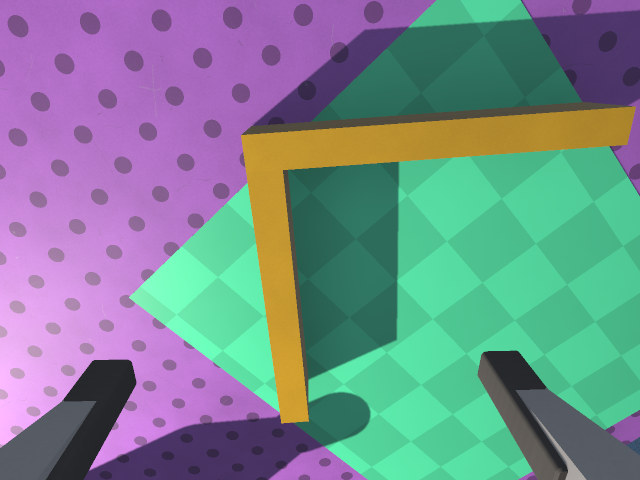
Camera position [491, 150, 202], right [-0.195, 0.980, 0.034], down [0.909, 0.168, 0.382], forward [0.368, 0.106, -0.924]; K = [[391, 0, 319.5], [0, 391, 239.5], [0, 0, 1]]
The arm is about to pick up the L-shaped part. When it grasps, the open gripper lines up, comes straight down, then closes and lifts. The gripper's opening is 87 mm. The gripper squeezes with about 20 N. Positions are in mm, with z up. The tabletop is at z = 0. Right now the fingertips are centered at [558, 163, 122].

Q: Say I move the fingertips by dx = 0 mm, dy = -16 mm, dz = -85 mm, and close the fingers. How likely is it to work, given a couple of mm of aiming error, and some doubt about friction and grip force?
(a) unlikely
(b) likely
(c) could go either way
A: a
